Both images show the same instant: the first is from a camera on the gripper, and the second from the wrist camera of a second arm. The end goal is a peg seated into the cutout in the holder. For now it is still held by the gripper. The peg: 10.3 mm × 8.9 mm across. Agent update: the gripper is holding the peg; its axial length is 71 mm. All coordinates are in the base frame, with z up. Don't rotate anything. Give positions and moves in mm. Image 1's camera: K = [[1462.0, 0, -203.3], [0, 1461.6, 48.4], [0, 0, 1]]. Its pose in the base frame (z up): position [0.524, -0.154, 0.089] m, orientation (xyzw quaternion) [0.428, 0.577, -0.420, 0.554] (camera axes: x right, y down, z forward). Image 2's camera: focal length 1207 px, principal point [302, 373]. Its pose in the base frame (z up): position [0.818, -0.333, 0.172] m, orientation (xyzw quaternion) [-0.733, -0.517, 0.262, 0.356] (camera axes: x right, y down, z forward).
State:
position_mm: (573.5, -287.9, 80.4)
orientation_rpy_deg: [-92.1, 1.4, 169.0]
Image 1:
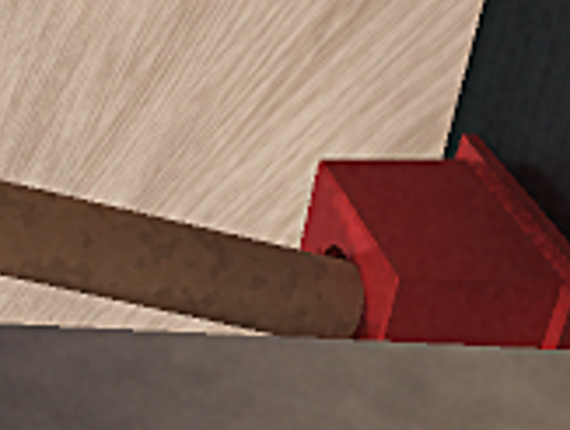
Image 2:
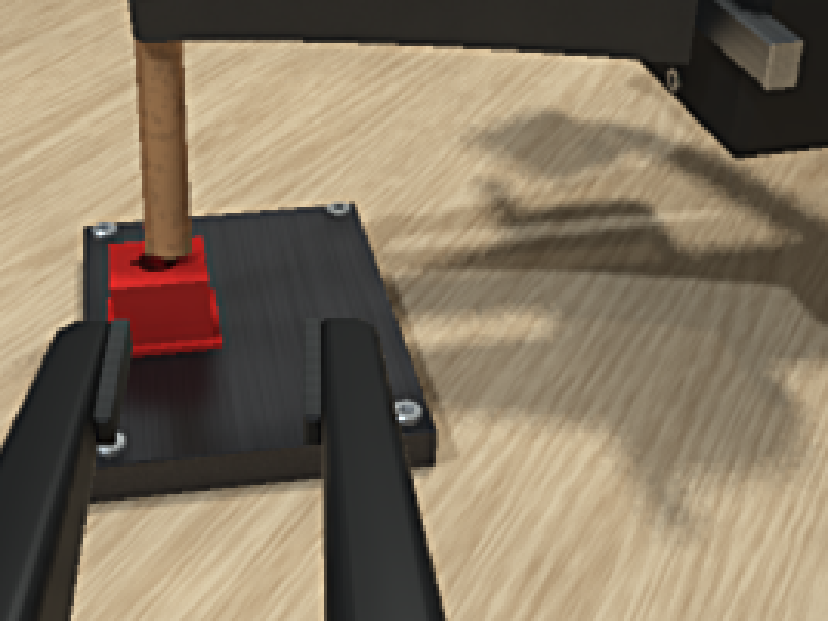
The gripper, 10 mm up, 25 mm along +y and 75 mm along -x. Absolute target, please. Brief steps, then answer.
Now at (573.5, -287.9, 80.4)
Move by (-75.0, 25.0, 10.0)
x: 573.5 - 75.0 = 498.5
y: -287.9 + 25.0 = -262.9
z: 80.4 + 10.0 = 90.4
=> (498.5, -262.9, 90.4)

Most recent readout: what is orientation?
[-92.1, 1.4, 169.0]

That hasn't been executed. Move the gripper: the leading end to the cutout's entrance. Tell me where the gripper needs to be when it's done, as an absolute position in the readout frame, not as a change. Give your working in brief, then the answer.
Now at (573.5, -287.9, 80.4)
Move by (0.2, -3.6, -1.4)
x: 573.5 + 0.2 = 573.7
y: -287.9 - 3.6 = -291.5
z: 80.4 - 1.4 = 79.0
=> (573.7, -291.5, 79.0)
